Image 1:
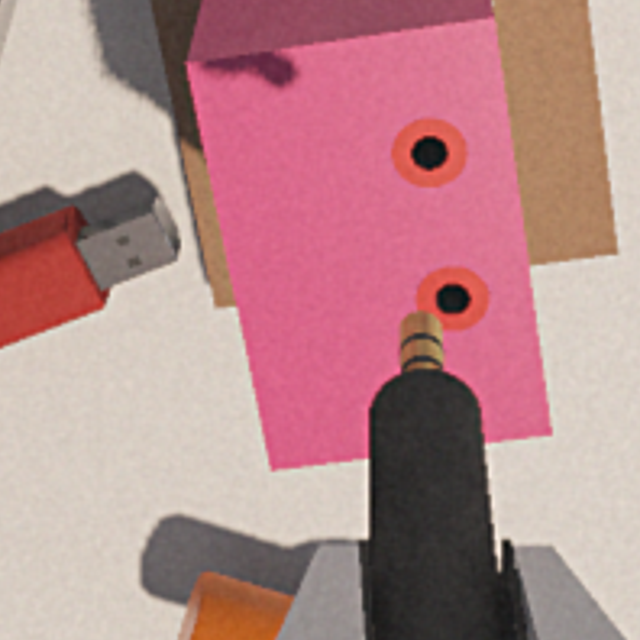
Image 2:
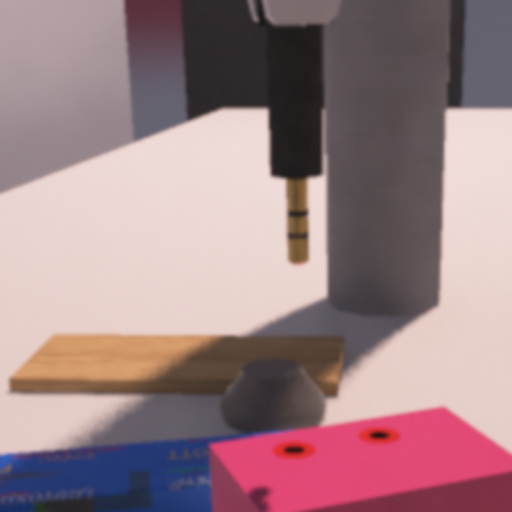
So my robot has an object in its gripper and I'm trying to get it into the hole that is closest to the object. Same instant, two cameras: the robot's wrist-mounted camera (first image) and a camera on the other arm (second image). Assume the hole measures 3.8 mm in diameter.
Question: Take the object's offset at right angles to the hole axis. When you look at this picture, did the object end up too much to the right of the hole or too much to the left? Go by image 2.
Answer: right
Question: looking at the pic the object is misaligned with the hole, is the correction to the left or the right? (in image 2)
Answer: to the left
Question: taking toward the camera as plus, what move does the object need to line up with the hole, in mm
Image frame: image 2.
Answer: -1.5 mm
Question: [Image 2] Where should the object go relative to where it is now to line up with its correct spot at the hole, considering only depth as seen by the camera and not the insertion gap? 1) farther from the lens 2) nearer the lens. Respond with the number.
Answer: 1
